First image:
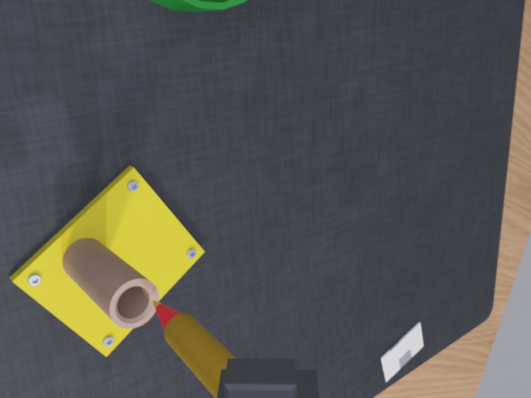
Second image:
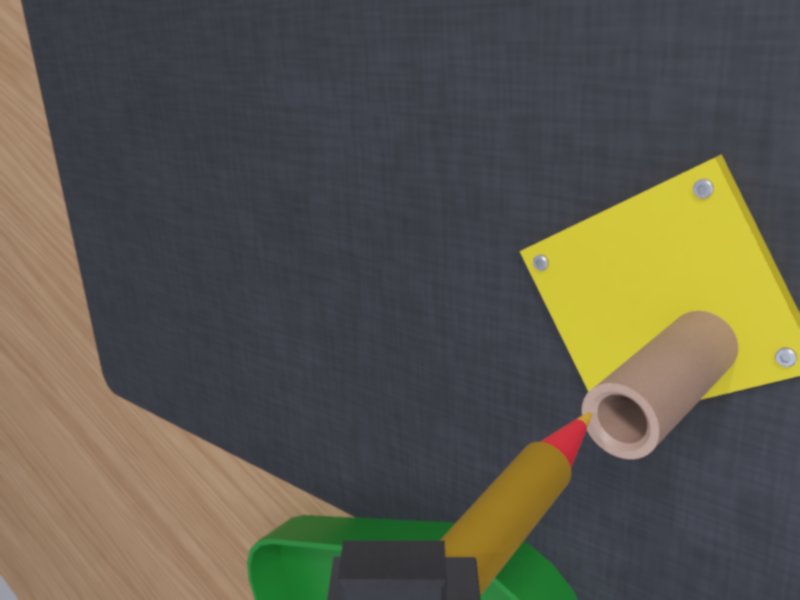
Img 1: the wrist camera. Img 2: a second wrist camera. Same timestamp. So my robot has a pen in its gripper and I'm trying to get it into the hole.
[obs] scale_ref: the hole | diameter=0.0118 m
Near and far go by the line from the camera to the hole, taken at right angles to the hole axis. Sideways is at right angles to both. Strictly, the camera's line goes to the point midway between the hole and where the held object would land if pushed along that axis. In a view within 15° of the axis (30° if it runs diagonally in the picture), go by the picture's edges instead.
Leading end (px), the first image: (154, 301)
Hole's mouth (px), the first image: (135, 303)
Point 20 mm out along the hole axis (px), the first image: (162, 328)
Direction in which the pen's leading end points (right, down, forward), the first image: [-0.54, -0.23, 0.81]
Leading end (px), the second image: (590, 413)
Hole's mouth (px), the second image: (619, 421)
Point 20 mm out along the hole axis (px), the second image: (574, 463)
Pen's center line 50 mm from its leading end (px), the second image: (476, 547)
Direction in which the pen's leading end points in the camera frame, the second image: [0.57, -0.36, 0.74]
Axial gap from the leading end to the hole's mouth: 2.0 mm
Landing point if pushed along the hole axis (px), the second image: (594, 410)
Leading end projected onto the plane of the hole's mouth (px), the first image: (151, 299)
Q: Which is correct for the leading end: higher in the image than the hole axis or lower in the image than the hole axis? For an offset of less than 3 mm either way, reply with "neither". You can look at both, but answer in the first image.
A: Higher
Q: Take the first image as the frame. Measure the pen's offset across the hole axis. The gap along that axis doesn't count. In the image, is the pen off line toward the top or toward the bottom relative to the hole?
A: Toward the top
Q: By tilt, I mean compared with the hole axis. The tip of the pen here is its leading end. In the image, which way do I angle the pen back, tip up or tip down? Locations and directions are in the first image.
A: Tip down
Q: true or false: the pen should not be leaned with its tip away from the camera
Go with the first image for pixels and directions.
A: true
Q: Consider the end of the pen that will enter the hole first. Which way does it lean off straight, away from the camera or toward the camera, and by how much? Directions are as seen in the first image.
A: Away from the camera, 4.2°
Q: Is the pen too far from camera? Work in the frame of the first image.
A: Yes
